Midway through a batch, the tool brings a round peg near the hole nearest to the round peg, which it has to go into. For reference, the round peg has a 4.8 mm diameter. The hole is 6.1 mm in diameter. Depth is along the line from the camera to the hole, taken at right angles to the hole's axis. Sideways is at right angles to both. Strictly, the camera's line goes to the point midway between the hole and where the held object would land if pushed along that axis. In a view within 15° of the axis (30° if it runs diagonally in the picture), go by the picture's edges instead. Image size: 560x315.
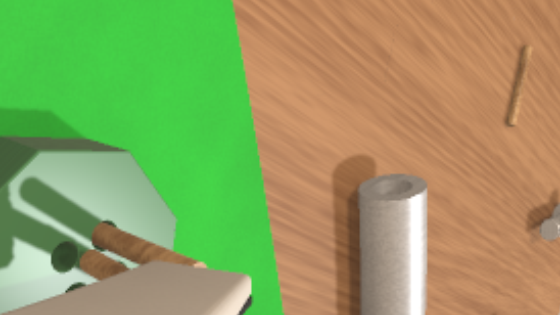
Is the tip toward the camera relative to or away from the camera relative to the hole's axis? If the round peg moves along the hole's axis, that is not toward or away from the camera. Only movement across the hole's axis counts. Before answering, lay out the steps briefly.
Tip at (90,260), hole at (65,256)
Gap along the axis ≈ 3.8 mm
Pushed straight in, it lands at (78,255)
Its miss has a component of 11.1 px away from the camera
Scale that way ≈ 4.1 px/mm
Offset = 11.1 / 4.1 = 2.7 mm
So: Away
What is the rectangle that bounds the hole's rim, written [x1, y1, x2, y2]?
[51, 242, 78, 271]
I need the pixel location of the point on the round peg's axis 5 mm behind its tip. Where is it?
(106,270)
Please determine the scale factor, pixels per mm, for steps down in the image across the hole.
5.2
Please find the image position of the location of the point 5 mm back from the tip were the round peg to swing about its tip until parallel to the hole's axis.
(106,268)
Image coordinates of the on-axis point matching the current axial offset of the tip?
(76,263)
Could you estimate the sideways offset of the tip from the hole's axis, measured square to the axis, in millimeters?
3.1 mm
